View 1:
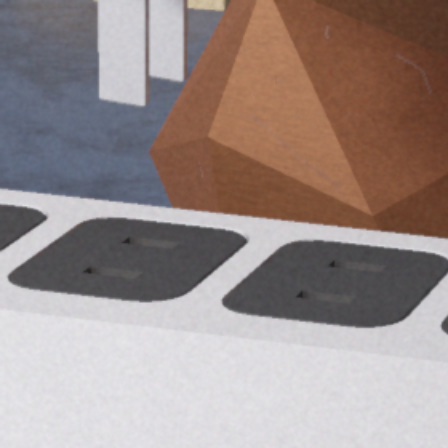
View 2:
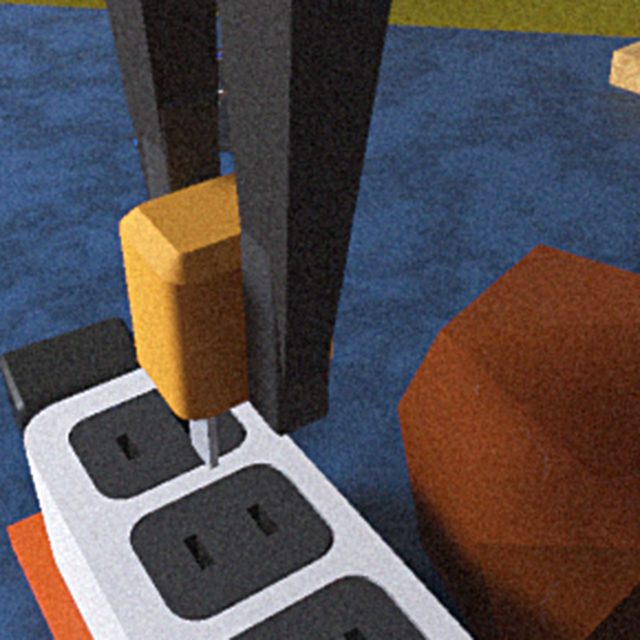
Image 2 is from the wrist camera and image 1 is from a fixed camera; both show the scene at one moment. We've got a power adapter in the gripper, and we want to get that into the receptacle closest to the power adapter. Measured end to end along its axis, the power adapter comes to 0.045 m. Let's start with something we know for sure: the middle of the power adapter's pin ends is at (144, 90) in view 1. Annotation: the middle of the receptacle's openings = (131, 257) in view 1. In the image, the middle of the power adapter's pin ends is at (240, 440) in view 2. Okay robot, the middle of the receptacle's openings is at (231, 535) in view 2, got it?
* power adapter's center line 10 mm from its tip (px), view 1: (143, 17)
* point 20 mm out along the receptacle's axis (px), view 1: (121, 115)
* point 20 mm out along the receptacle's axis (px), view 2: (221, 451)
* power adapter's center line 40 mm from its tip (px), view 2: (228, 237)
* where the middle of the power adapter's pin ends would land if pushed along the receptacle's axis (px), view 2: (250, 537)
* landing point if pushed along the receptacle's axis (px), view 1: (155, 253)

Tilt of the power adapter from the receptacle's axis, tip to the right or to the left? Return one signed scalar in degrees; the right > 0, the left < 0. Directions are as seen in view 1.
-3.6

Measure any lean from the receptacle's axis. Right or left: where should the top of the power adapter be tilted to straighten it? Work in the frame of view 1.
left

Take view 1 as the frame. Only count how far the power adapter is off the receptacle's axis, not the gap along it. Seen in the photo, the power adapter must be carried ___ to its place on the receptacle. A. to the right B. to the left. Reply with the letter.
B

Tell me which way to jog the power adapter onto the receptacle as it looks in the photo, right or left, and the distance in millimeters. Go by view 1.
Left, 3 millimeters

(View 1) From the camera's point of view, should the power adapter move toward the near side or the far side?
Toward the near side.

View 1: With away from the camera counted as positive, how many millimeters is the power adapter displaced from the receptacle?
1 mm

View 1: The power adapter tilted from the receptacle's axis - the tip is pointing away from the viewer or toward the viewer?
away
